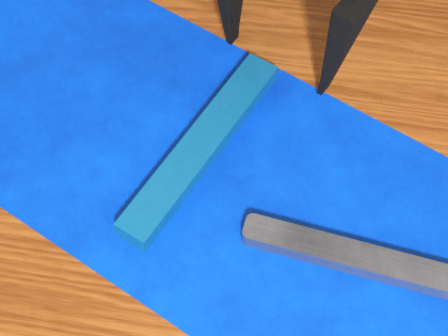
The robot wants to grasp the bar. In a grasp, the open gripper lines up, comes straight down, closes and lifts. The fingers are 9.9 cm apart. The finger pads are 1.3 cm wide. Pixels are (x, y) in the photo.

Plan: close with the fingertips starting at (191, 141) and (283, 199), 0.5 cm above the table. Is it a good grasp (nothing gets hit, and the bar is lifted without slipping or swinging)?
No
